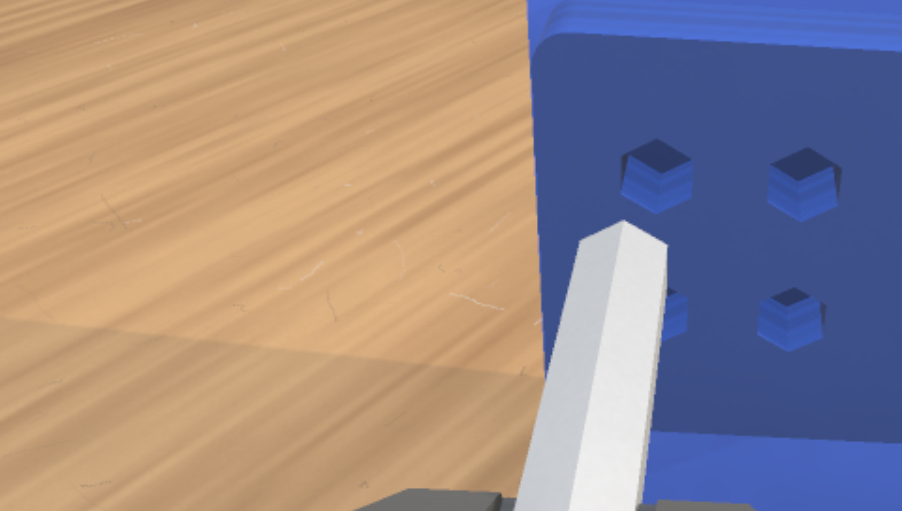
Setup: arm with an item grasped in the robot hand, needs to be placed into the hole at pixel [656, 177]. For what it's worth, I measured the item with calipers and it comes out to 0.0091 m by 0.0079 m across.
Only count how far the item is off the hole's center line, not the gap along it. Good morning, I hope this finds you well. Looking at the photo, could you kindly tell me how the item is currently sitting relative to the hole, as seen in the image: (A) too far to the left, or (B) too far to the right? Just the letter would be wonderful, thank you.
A

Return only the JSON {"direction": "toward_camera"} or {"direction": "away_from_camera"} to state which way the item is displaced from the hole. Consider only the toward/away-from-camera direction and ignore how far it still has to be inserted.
{"direction": "toward_camera"}

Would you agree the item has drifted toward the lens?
Yes
